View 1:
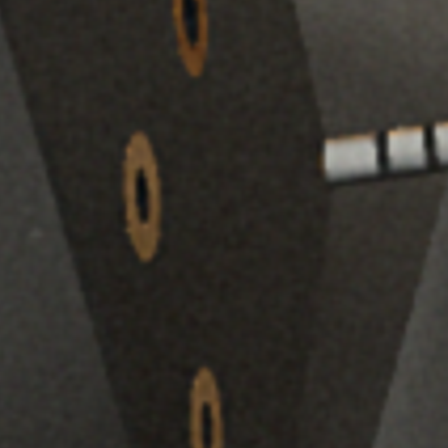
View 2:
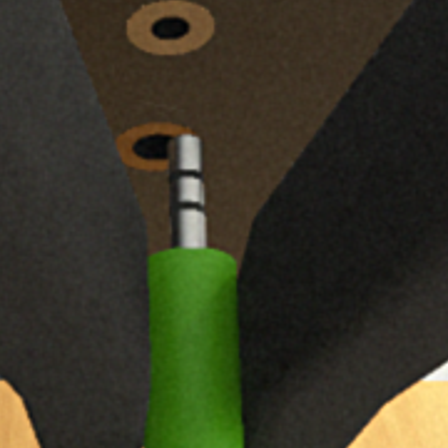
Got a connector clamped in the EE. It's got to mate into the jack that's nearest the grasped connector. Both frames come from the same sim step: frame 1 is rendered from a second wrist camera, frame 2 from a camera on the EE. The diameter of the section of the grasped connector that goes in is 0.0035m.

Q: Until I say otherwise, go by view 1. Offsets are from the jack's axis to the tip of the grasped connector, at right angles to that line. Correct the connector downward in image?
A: Yes
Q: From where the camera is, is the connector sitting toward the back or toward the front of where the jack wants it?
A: front
